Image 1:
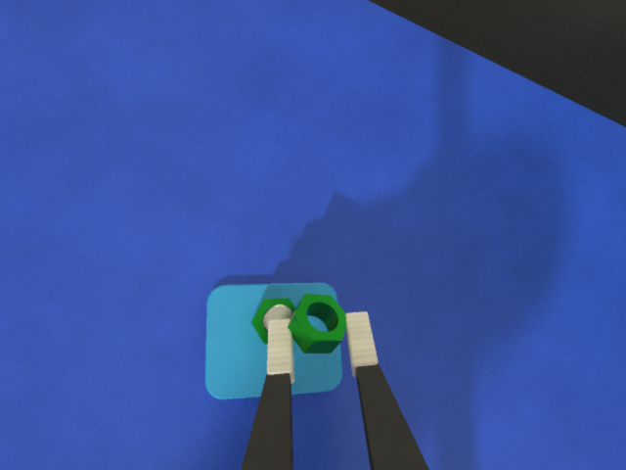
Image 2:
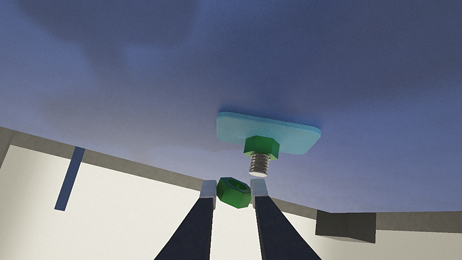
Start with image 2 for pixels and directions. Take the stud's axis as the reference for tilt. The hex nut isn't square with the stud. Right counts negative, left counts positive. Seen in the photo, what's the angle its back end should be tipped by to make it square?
-14°
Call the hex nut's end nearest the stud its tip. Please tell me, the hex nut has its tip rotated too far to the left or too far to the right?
Too far to the right.
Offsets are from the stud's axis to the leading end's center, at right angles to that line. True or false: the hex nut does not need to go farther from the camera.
False
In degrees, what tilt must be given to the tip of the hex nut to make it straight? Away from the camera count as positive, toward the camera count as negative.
+27°
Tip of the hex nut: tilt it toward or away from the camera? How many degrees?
Away, 27°
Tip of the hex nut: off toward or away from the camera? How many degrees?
Toward, 27°
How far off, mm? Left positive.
9.4 mm
